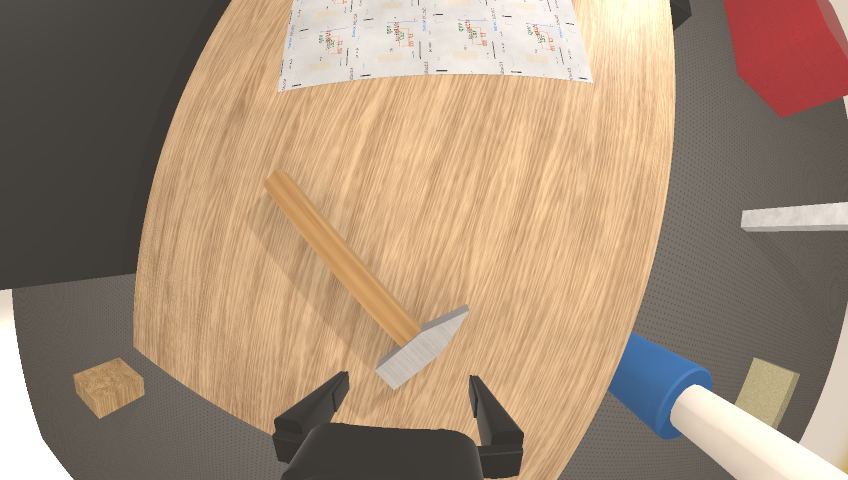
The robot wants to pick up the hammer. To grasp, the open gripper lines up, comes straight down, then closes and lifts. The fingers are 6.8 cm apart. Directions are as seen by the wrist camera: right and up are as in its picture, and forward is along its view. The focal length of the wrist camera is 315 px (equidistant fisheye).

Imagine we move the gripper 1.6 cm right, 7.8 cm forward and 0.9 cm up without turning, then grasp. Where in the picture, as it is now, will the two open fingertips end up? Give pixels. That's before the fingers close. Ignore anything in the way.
(390, 330) and (475, 330)

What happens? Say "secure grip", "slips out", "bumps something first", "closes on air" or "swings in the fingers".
bumps something first

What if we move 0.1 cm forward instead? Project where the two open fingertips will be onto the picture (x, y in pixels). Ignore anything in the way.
(349, 379) and (468, 383)

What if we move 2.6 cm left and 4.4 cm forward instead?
(328, 352) and (423, 357)

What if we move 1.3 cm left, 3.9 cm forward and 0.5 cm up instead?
(343, 349) and (442, 353)

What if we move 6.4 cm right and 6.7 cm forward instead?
(451, 344) and (536, 341)

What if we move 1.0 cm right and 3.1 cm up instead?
(364, 329) and (489, 331)

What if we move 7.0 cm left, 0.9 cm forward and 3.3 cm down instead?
(257, 405) and (351, 420)

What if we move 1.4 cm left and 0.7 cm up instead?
(324, 368) and (443, 374)

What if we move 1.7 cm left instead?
(322, 377) and (439, 384)
